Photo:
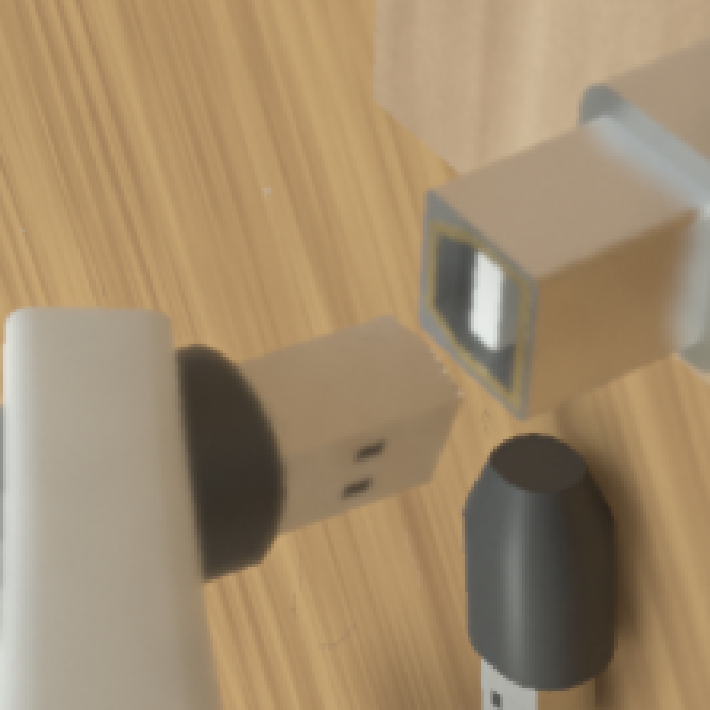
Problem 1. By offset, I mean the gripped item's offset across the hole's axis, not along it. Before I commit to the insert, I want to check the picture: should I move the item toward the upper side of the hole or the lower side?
Move it toward the upper side in the picture.
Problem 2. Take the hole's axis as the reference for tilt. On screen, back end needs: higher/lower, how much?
Lower, 5°
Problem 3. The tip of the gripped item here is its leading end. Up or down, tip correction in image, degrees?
Up 5°
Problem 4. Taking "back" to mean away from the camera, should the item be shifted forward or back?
back
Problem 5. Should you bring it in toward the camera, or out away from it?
Out away from it
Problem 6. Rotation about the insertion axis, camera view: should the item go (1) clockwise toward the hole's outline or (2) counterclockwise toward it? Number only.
2
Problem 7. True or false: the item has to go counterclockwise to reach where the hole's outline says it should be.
True.
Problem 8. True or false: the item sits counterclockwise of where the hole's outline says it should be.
False.
